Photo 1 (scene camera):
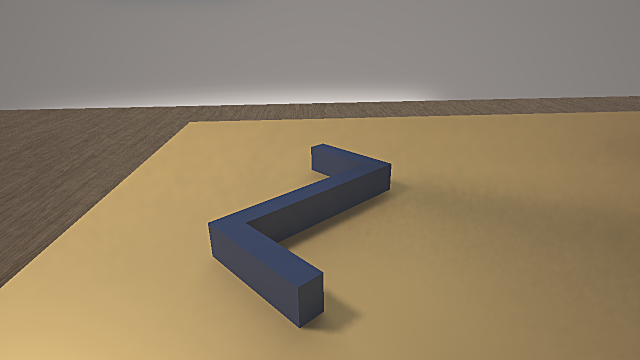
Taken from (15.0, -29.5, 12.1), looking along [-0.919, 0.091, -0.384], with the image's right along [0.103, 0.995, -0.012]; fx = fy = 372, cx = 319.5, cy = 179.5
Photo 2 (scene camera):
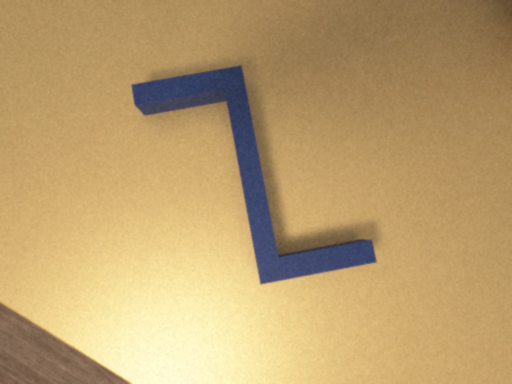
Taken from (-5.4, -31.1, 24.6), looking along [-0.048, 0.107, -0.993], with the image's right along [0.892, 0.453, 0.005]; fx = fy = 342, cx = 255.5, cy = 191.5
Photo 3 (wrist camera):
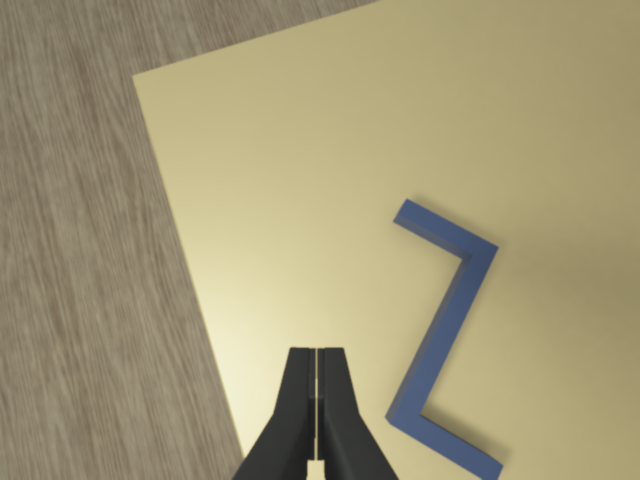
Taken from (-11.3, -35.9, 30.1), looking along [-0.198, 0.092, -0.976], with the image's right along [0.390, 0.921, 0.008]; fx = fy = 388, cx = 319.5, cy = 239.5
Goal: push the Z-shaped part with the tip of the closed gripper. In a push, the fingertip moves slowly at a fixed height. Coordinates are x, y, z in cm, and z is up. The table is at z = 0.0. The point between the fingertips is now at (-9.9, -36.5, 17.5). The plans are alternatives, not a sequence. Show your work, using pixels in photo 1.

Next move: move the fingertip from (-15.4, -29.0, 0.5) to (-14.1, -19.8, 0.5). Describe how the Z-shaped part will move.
Center of mass: (315, 203)
Path: (291, 169) to (398, 169)
Looking along the push, its line passes 7.8 cm left of the center of mass.
Pushing on the left turns it clockwise.
Answer: It slides, and turns clockwise by about 30° (seen from above).

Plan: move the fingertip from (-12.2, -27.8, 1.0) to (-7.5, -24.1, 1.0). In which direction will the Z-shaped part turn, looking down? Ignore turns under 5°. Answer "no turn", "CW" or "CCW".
Center of mass: (315, 203)
Path: (307, 177) to (365, 201)
Looking along the push, its line passes 2.8 cm left of the center of mass.
Pushing on the left turns it clockwise.
Answer: CW

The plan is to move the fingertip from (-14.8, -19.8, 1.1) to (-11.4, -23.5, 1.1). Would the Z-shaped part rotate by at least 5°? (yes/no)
Center of mass: (315, 203)
Path: (396, 160) to (363, 177)
Looking along the push, its line passes 0.1 cm right of the center of mass.
That leaves almost no lever to turn it.
Answer: no

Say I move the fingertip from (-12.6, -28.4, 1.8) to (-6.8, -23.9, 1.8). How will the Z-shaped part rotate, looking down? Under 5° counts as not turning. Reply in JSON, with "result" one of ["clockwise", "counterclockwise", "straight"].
Center of mass: (315, 203)
Path: (299, 167) to (372, 194)
Looking along the push, its line passes 2.6 cm left of the center of mass.
Pushing on the left turns it clockwise.
Answer: {"result": "clockwise"}

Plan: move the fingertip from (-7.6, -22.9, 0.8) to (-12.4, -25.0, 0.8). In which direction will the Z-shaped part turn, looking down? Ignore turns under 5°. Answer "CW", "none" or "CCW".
Center of mass: (315, 203)
Path: (382, 201) to (341, 177)
Looking along the push, its line passes 4.4 cm right of the center of mass.
Pushing on the right turns it counterclockwise.
Answer: CCW

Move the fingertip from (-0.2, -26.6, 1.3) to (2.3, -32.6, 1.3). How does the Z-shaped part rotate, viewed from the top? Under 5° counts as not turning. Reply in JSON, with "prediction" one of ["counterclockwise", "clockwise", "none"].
Center of mass: (315, 203)
Path: (349, 263) to (218, 307)
Looking along the push, its line passes 7.1 cm left of the center of mass.
Pushing on the left turns it clockwise.
Answer: {"prediction": "clockwise"}
